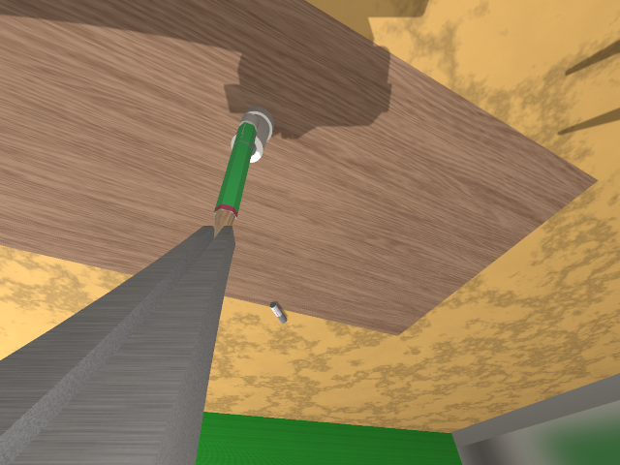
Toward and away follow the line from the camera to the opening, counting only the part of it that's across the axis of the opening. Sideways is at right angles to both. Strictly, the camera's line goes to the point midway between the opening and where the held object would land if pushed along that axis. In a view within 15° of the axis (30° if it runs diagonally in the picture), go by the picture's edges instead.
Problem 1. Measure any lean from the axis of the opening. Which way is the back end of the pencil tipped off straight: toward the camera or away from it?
The back end is tipped away from the camera.
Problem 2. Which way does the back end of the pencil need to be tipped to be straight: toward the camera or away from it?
The back end needs to be tipped toward the camera.
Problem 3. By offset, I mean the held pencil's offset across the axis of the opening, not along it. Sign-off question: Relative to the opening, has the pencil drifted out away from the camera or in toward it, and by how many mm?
In toward the camera, 18 mm
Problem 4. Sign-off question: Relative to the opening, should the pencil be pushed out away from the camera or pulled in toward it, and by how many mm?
Out away from the camera, 18 mm
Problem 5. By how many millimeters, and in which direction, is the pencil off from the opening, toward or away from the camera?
18 mm toward the camera
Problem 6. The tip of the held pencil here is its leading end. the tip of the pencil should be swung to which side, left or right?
right
